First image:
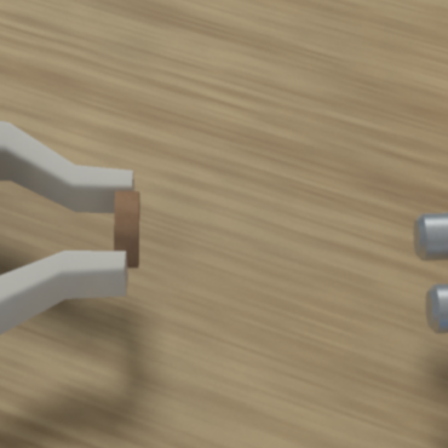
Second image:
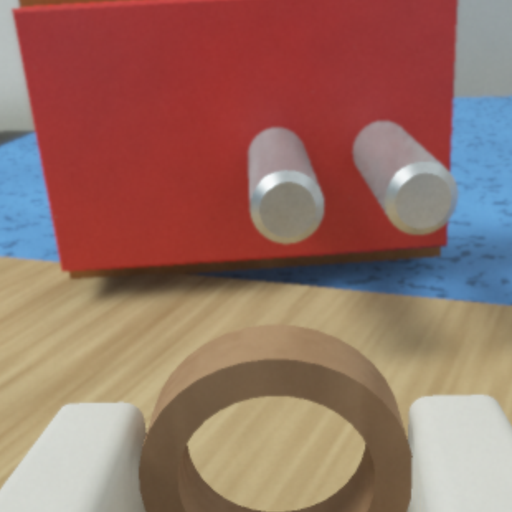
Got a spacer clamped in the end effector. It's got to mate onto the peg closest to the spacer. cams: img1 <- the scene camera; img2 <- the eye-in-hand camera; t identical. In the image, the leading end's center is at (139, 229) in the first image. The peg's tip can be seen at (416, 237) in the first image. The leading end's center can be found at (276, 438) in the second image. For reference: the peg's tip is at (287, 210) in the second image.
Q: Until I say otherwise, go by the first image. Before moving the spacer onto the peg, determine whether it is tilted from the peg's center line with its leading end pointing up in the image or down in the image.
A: Down

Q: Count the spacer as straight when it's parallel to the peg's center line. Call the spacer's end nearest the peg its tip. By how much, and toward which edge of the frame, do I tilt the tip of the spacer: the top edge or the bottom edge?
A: 3° toward the top edge

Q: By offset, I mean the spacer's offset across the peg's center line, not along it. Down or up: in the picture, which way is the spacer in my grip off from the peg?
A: up

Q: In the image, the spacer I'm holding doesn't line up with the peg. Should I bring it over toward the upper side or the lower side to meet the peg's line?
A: lower

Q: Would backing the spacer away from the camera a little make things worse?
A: Yes

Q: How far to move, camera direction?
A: 2.5 mm toward the camera.

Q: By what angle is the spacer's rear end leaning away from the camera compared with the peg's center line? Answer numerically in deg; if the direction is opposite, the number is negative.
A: 0
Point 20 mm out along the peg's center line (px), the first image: (349, 239)
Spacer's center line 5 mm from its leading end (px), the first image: (122, 229)
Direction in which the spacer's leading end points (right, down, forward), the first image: [1.00, 0.01, -0.03]
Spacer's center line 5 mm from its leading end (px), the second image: (276, 468)
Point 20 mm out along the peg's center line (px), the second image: (294, 241)
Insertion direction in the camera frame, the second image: [-0.05, -0.44, 0.89]
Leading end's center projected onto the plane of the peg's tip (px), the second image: (258, 206)
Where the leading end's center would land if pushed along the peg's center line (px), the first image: (414, 220)
